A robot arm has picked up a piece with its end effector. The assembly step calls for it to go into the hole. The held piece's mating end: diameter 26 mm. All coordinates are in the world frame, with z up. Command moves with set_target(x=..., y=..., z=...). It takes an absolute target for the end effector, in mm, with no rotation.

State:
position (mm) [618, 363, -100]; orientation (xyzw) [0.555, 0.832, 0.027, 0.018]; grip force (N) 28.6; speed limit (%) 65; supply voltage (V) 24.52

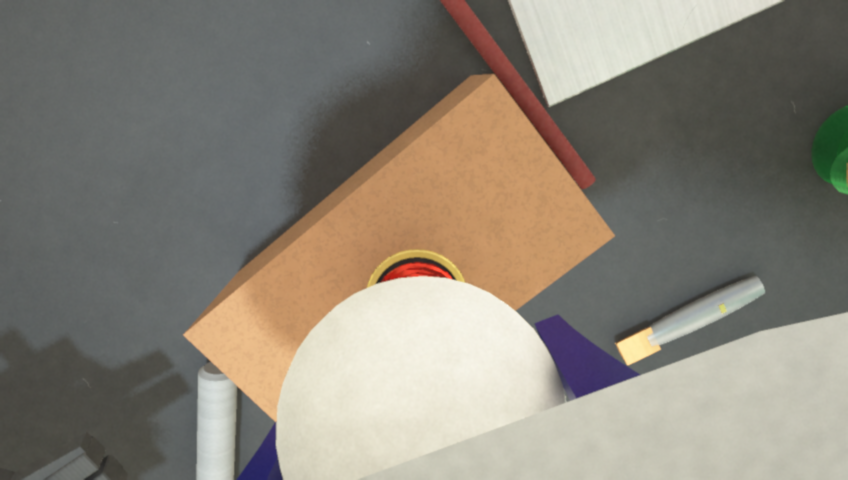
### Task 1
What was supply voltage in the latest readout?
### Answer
24.52 V
